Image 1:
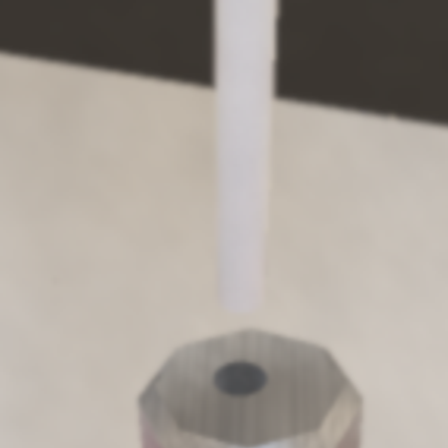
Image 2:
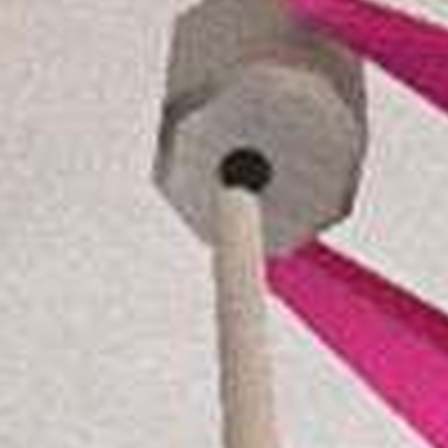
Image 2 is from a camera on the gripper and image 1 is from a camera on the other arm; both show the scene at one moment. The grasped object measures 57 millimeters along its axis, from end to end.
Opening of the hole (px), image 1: (240, 378)
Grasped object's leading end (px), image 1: (240, 297)
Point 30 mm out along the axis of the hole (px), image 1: (234, 143)
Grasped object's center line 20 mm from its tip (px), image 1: (243, 137)
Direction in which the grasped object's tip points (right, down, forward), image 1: [-0.03, 0.69, 0.73]
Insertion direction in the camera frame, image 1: [0.00, 0.73, 0.69]
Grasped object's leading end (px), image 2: (234, 209)
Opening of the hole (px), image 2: (245, 172)
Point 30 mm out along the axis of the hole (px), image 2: (238, 310)
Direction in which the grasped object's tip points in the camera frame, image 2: [-0.07, -0.62, 0.78]
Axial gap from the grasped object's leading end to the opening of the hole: 10.6 mm
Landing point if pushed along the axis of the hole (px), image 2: (236, 165)
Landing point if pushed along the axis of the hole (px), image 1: (242, 371)
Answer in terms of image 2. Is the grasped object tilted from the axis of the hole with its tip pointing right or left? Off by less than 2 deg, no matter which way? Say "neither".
Left
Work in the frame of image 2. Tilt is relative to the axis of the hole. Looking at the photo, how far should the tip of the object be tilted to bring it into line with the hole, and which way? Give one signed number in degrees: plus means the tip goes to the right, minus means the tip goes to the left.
4°
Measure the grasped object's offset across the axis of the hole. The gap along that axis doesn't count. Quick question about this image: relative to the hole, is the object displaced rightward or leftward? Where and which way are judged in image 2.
It's displaced leftward.
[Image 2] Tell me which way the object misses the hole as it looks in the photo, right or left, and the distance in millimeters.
Left, 1.0 millimeters
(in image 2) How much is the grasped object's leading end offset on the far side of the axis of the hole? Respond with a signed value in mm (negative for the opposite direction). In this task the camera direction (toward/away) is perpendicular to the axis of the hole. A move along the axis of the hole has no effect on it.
-0.9
